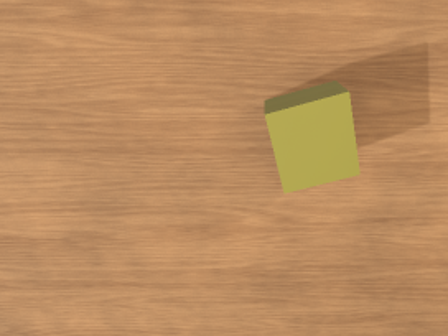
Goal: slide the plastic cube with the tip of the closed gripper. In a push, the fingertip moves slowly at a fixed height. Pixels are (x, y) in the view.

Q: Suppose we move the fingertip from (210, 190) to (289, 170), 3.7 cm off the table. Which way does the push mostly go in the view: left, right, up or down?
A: right

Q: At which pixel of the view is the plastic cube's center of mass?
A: (310, 136)

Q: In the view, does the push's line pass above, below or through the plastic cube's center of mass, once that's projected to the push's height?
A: Below it

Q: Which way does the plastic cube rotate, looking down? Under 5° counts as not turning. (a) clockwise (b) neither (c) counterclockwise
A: c
